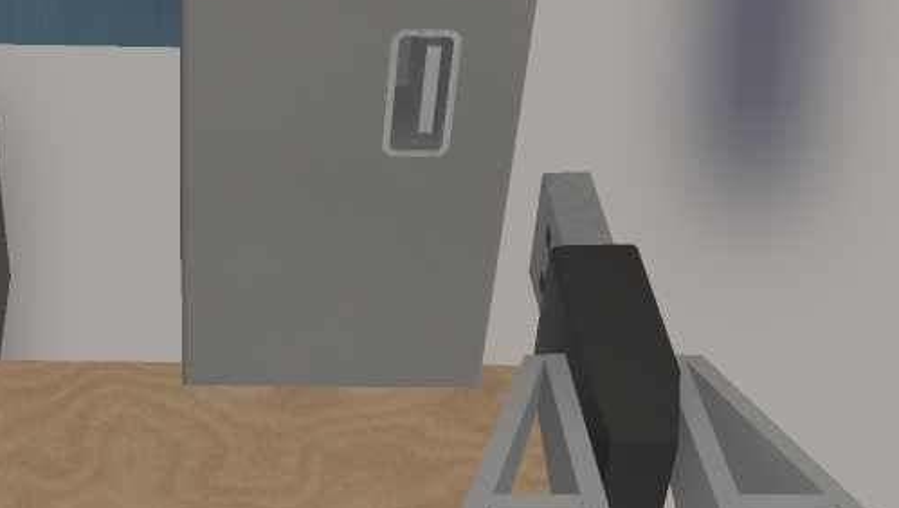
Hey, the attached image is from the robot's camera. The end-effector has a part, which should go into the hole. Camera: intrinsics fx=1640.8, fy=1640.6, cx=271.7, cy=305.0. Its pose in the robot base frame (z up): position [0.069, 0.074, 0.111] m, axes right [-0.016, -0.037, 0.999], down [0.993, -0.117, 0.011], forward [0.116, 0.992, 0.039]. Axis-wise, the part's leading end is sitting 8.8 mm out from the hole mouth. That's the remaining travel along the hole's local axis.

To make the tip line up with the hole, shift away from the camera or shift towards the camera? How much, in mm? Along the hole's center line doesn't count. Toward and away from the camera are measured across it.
11.8 mm towards

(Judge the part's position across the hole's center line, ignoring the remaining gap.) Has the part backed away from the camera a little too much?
Yes

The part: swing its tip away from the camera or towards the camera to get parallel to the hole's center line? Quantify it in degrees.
2° away

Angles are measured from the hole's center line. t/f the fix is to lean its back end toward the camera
true

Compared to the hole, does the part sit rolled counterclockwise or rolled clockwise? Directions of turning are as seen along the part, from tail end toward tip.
Counterclockwise

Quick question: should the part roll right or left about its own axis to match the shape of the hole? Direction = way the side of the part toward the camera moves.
Right

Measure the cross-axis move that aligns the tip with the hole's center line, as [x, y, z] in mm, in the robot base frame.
[-7.1, -4.5, -13.0]

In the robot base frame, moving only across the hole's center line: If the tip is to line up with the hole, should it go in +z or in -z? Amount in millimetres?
13.0 mm -z

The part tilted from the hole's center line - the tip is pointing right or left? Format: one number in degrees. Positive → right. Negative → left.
-1

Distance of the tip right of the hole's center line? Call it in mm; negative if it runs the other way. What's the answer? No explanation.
9.9

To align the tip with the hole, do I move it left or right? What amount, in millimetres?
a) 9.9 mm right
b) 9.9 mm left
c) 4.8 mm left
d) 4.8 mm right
b

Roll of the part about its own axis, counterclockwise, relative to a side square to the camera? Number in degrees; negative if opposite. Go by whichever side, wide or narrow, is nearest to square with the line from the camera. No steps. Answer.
-19

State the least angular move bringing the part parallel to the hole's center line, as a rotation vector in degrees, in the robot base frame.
[1, 1, -1]

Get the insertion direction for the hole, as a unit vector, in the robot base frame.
[-0.53, 0.84, 0.00]

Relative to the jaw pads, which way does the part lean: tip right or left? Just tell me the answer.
Left

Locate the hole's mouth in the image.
(421, 94)

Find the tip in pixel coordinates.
(558, 222)

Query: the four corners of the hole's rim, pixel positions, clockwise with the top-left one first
(399, 35), (454, 36), (441, 150), (389, 149)

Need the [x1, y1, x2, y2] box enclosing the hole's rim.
[389, 35, 454, 150]

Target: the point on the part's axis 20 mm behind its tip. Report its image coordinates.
(600, 365)

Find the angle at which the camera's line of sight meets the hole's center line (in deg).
32

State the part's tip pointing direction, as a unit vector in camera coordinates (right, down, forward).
[-0.05, -0.65, 0.76]

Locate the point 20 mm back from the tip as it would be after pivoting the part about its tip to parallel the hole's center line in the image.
(595, 361)

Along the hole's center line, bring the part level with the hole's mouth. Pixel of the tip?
(544, 169)
